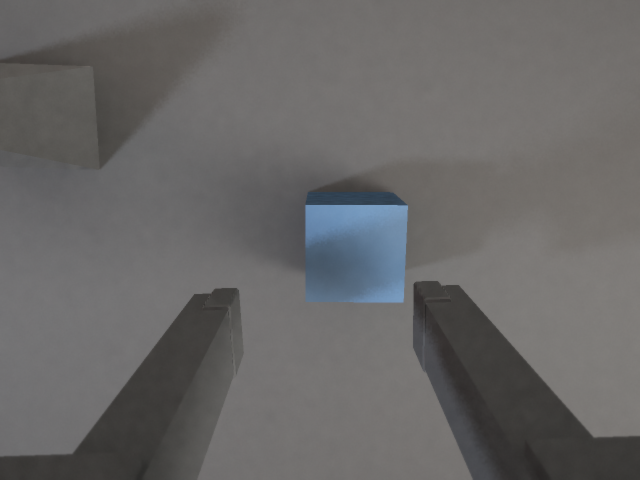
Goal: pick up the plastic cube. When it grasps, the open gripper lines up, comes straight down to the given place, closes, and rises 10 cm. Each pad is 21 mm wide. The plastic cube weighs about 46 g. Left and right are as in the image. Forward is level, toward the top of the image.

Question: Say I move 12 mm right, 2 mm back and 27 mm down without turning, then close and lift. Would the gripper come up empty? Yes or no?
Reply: No

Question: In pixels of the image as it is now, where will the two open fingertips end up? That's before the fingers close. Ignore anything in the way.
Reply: (283, 299) and (430, 294)

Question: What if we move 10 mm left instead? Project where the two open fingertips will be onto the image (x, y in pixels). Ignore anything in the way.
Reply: (211, 321) and (382, 315)

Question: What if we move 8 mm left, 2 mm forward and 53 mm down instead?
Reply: (243, 271) and (373, 266)

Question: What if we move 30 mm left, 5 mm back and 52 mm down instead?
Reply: (192, 286) and (321, 281)

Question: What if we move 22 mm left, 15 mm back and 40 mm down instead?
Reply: (206, 319) and (342, 314)

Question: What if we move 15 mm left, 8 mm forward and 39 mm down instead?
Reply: (219, 266) and (359, 261)
